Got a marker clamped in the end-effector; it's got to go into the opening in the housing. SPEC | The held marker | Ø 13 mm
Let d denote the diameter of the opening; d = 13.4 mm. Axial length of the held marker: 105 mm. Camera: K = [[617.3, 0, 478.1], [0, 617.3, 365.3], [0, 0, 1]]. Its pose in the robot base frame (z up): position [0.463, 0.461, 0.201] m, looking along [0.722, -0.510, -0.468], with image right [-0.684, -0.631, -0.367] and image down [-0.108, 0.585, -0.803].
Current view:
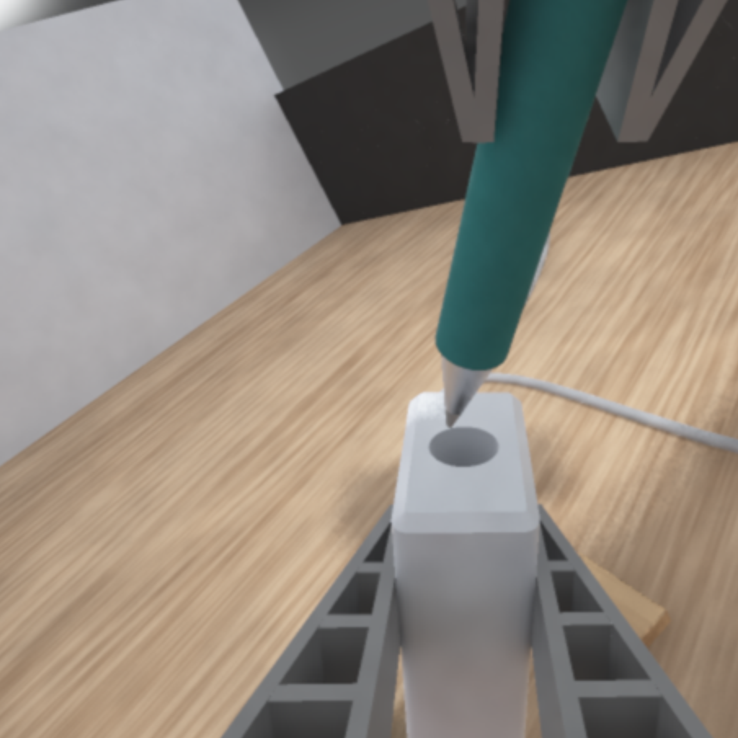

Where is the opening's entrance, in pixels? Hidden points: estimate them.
(463, 445)
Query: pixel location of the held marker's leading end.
(449, 425)
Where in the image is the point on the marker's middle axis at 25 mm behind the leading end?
(475, 330)
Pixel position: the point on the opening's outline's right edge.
(498, 445)
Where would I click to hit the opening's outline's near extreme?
(464, 467)
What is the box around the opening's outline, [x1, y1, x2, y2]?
[428, 426, 498, 466]
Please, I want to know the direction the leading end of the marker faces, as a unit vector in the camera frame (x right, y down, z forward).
[-0.21, 0.71, 0.68]
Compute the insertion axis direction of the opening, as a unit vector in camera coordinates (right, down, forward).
[-0.01, 0.89, 0.46]
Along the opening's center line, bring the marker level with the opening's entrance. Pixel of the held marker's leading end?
(449, 433)
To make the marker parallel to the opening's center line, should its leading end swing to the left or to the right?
Right
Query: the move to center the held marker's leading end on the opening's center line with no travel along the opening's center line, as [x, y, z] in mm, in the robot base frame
[-4.9, 1.2, -0.9]
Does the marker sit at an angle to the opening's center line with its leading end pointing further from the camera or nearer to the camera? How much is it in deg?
17 degrees further
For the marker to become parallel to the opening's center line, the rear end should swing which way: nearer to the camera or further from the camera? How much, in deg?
17 degrees further
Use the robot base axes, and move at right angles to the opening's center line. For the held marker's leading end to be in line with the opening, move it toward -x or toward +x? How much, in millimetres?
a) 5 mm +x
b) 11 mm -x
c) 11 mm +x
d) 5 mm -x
d
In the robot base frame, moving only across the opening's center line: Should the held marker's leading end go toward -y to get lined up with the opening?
No
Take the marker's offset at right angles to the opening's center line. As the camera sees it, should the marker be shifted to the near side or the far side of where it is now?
the near side
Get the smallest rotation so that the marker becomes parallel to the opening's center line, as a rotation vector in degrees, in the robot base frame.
[3, 19, 7]
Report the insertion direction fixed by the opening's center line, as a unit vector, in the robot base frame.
[0.24, 0.29, -0.93]
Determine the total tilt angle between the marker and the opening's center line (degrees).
20
